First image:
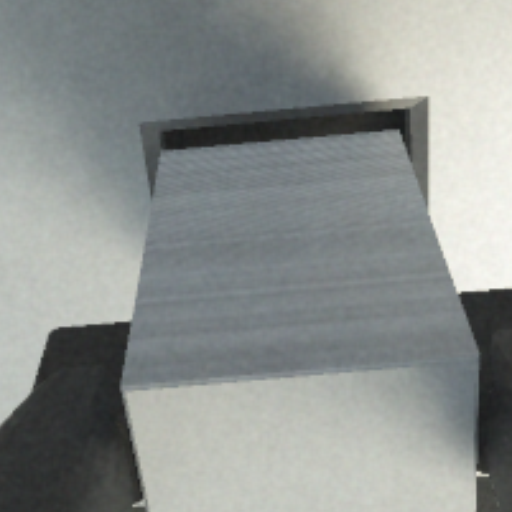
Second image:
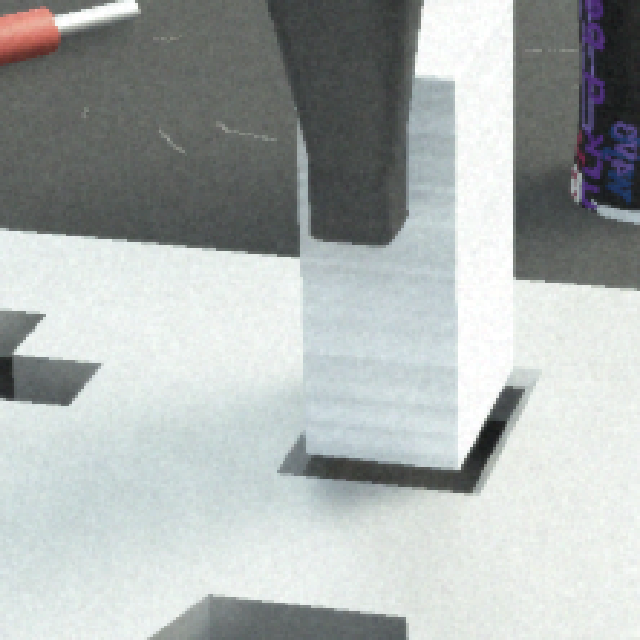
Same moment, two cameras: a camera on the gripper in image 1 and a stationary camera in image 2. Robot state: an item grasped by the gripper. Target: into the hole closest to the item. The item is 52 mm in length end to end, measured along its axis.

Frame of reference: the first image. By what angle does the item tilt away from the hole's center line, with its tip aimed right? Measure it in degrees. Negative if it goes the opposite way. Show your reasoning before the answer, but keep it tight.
Tip at (286, 213)
50 mm back along its center line: (307, 455)
If it were straight, that would be at (310, 455)
The difference has a component of 3.4 px left
At about 11.63 px/mm, that's 3.4 / 11.63 = 0.3 mm
Its rear end leans asin(0.3 / 50) = 0° that way
=> 0
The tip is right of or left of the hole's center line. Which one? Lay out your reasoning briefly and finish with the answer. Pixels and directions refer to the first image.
Tip at (286, 213), hole at (291, 207)
Gap along the axis ≈ 1.6 mm
Pushed straight in, it lands at (285, 208)
Its miss has a component of 6.5 px left
Scale that way ≈ 7.87 px/mm
Offset = 6.5 / 7.87 = 0.8 mm
=> left
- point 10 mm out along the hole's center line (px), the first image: (295, 242)
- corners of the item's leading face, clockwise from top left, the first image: (160, 150), (398, 128), (401, 271), (182, 291)
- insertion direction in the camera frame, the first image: [-0.04, -0.55, 0.83]
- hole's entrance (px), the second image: (414, 419)
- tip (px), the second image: (412, 410)
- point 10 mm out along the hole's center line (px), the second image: (413, 348)
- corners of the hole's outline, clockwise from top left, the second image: (365, 358), (525, 374), (467, 485), (296, 467)
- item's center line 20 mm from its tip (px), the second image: (410, 267)
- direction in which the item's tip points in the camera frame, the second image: [-0.01, 0.94, 0.35]
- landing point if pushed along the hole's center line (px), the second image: (412, 422)
